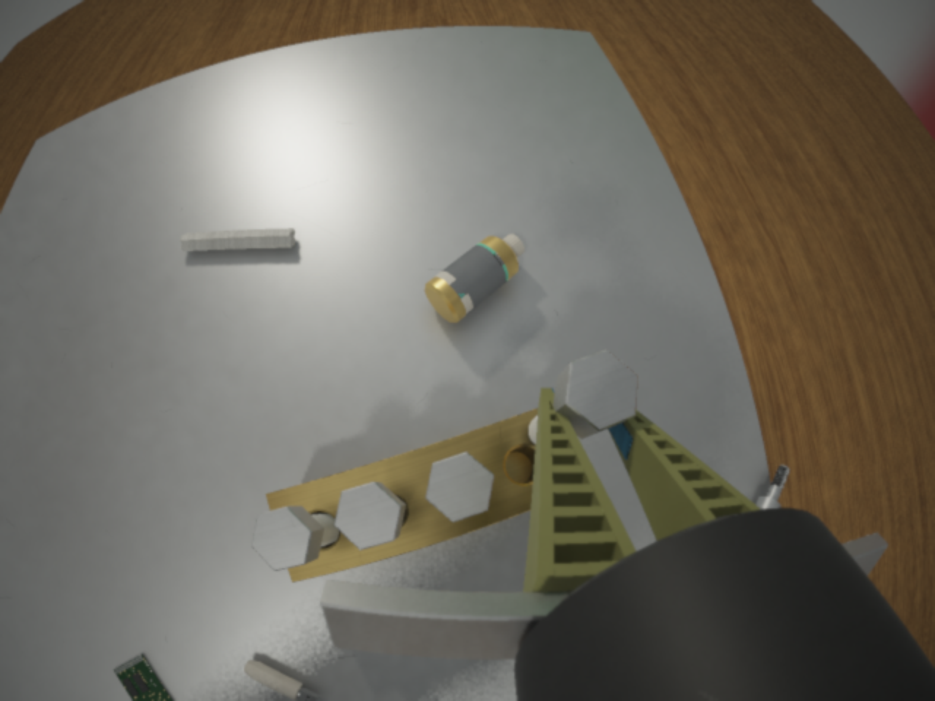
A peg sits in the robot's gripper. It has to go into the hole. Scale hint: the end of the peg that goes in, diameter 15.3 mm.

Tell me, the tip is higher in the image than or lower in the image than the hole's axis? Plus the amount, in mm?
Higher, 15 mm
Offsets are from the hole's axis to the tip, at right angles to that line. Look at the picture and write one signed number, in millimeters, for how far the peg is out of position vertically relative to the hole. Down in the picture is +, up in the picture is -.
-15 mm
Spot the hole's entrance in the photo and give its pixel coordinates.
(524,464)
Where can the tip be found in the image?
(544,430)
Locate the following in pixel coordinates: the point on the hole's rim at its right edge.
(543,464)
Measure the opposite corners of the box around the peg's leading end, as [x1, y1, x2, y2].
[528, 415, 560, 447]
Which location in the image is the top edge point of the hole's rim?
(524,445)
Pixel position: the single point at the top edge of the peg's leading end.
(543,415)
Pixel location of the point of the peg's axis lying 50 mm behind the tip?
(574,409)
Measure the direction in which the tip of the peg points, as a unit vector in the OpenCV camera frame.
[-0.05, 0.33, 0.94]
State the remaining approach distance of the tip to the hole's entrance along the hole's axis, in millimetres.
Hard to tell from nearly end-on: about 0 to 12 mm. A look from the side would settle it.
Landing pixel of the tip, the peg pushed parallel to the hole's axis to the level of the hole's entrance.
(541,433)
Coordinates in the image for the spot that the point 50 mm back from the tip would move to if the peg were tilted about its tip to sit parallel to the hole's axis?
(574,409)
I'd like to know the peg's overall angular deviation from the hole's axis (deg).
0 deg
